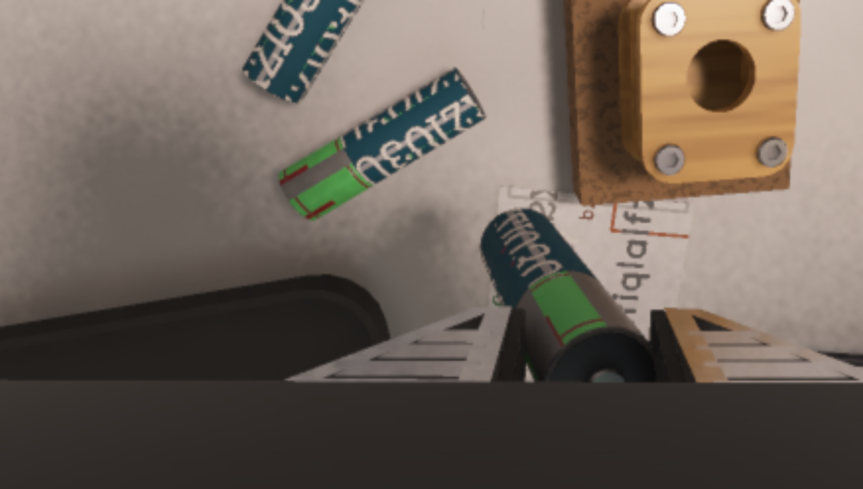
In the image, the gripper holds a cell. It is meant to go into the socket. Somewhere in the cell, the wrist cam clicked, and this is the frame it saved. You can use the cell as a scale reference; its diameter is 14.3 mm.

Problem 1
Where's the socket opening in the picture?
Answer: [721, 76]
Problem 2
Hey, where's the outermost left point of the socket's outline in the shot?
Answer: [686, 77]
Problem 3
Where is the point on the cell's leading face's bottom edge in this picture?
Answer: [520, 281]
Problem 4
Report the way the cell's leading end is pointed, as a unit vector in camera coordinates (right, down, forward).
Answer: [-0.28, -0.30, 0.91]
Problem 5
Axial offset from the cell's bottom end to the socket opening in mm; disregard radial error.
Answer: 19 mm
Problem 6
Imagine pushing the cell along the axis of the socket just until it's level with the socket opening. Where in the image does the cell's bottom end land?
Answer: [514, 214]
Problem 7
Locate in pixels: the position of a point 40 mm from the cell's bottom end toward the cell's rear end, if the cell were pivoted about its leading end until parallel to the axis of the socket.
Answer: [534, 348]
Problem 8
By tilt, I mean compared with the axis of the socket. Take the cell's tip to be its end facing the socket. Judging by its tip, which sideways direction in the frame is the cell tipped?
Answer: Left
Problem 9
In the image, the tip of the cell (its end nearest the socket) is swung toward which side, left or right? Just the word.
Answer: left
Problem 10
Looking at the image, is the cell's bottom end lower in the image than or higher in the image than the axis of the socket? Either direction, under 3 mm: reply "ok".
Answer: Lower
